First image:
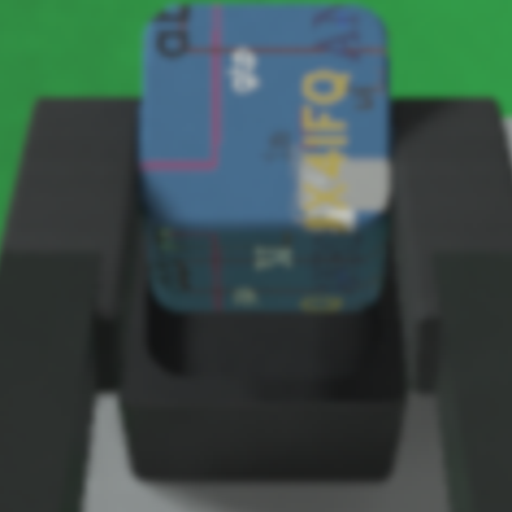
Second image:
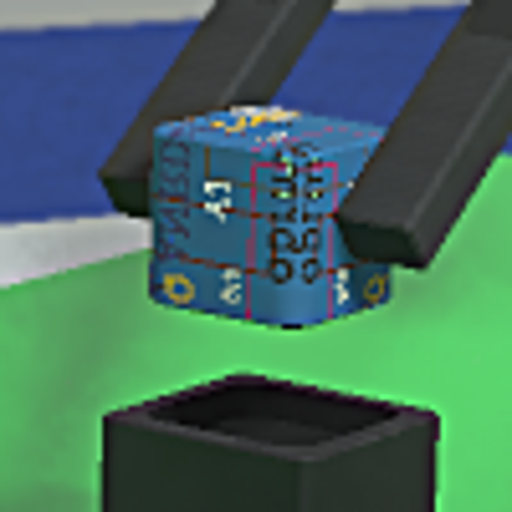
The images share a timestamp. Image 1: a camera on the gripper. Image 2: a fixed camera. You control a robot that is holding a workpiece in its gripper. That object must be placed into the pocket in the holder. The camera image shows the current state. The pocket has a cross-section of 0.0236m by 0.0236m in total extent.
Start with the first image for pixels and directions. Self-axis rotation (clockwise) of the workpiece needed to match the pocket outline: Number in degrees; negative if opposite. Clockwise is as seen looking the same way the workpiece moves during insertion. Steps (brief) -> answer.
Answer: Across its lower end, its midline runs from [157, 205] to [375, 205]
Matched to the pocket, that would run from [157, 205] to [375, 205]
So it's rolled about 0°
So: 0
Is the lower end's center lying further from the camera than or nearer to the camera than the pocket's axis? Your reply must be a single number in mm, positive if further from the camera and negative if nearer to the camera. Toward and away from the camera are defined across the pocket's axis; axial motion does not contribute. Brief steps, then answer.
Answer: The first image: lower end at [266, 205], pocket at [262, 266]
The second image: lower end at [270, 301], pocket at [273, 413]
Let g be the gap along the axis, d the offset away from the first image's camera, and s the offset to the right in the first image
s ≈ 0.4 mm
In the first image it looks 5.9 mm out along the axis: 0.38 g + 0.93 d = 5.9
In the second image it looks 13.1 mm out along the axis: 0.97 g - 0.21 d + 0.14 s = 13.1
Solving: g = 13.6 mm, d = 0.8 mm
So: 0.8
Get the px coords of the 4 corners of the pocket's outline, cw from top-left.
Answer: [150, 161], [374, 161], [380, 377], [143, 377]
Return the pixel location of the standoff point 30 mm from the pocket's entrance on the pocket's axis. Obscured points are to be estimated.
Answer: [262, 138]
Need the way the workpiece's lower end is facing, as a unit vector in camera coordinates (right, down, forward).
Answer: [0.00, 0.46, 0.89]
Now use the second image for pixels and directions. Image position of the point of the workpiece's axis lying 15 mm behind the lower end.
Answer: [275, 174]
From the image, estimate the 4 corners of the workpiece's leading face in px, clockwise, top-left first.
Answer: [142, 301], [247, 272], [396, 300], [295, 331]
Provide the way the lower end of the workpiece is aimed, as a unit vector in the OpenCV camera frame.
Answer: [-0.06, 0.95, 0.31]
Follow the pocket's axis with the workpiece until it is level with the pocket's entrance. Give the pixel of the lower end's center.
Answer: [266, 414]
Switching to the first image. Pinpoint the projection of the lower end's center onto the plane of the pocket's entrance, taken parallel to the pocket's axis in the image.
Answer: [266, 260]
